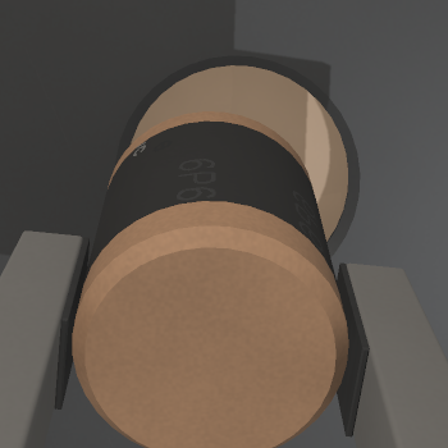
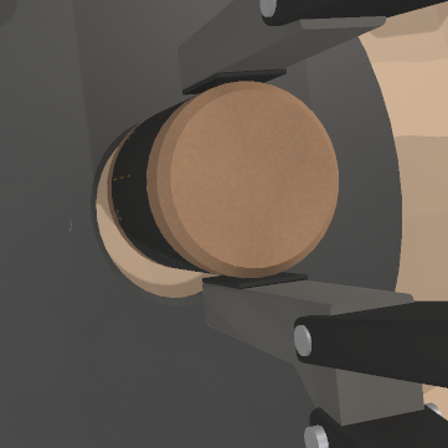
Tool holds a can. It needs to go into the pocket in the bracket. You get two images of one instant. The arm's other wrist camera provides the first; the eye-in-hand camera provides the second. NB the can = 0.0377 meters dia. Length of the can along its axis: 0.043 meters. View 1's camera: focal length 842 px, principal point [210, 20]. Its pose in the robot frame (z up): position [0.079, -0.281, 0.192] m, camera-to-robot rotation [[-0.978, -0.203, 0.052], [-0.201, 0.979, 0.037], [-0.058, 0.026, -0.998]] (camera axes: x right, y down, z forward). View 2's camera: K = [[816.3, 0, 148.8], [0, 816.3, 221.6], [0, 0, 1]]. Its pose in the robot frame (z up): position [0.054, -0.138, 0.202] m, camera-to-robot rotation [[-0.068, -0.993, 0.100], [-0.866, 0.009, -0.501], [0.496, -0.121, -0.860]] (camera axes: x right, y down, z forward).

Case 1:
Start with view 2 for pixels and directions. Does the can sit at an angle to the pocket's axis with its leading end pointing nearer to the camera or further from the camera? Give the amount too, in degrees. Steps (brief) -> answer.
If it were straight, the can would be seen about 33° from end-on
It's seen about 19° from end-on
Its rear end leans 33 - 19 = 14° nearer to the camera, so its leading end points further from the camera
=> 14 degrees further

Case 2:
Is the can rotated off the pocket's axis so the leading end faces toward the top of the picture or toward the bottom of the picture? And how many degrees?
3 degrees up

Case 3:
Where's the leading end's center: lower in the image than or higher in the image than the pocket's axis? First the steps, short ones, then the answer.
Leading end at [181, 189], pocket at [176, 210]
Gap along the axis ≈ 8.8 mm
Pushed straight in, it lands at [162, 195]
Its miss has a component of 18.4 px toward the top of the picture
Scale that way ≈ 4.01 px/mm
Offset = 18.4 / 4.01 = 4.6 mm
=> higher

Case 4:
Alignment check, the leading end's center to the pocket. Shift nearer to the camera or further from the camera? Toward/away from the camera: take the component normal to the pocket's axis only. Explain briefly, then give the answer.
View 2: leading end at [181, 189], pocket at [176, 210]
View 1: leading end at [210, 202], pocket at [236, 178]
Let g be the gap along the axis, d the offset away from view 2's camera, and s the offset downward in view 2
s ≈ -4.6 mm
In view 2 it looks 2.4 mm out along the axis: 0.54 g + 0.84 d + 0.02 s = 2.4
In view 1 it looks 5.1 mm out along the axis: 0.21 g - 0.97 d - 0.15 s = 5.1
Solving: g = 8.7 mm, d = -2.7 mm
=> further
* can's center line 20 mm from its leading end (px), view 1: [210, 263]
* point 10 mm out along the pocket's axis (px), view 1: [234, 189]
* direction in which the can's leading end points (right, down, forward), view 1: [0.00, -0.28, 0.96]
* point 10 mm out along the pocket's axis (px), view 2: [198, 205]
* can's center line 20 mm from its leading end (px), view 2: [211, 185]
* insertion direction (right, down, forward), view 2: [-0.50, 0.12, 0.86]
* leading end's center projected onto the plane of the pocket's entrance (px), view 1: [212, 191]
